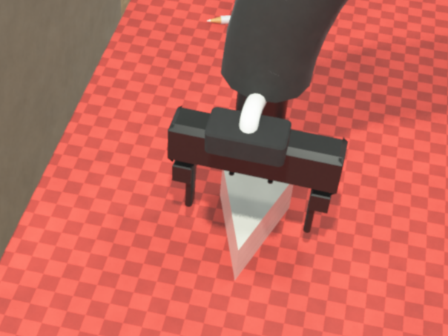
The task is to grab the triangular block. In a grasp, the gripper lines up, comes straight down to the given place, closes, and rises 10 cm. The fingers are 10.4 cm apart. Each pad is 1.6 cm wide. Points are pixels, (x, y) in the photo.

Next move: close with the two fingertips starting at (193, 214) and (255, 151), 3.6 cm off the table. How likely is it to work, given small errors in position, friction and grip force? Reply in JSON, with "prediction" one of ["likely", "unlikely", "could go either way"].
{"prediction": "could go either way"}
